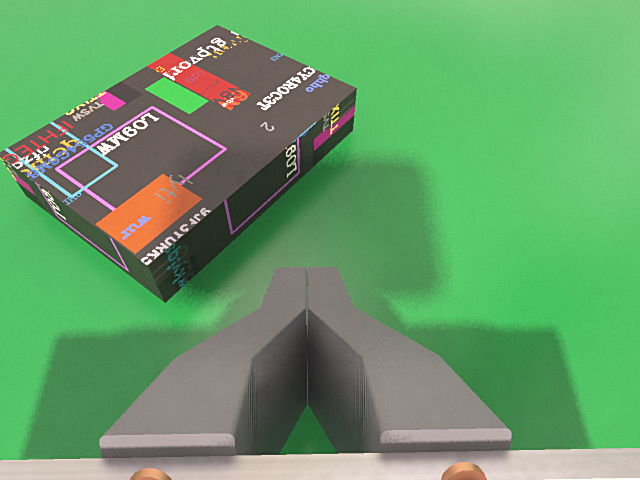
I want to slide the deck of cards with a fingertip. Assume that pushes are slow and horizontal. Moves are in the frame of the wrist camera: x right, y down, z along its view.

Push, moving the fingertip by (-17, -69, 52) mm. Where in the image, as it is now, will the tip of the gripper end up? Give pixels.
(264, 100)

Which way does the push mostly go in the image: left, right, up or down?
up

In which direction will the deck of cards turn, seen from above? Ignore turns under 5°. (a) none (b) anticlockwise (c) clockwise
b
